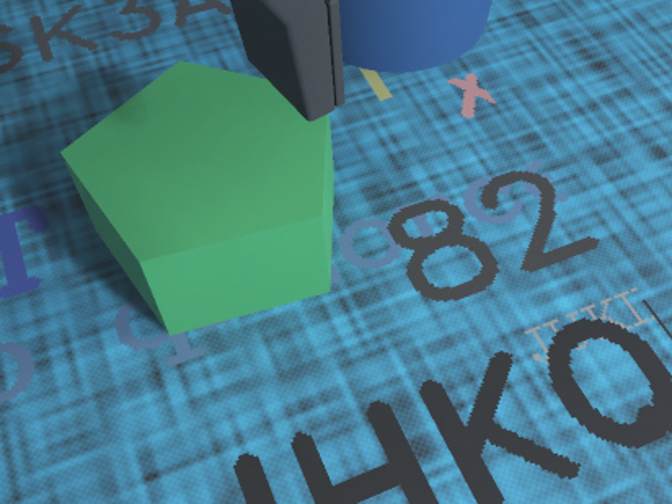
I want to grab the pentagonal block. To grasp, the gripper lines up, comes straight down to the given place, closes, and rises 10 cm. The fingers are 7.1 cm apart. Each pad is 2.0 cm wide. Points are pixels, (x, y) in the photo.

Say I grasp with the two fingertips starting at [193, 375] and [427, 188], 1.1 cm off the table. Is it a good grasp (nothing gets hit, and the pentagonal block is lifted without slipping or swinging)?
No
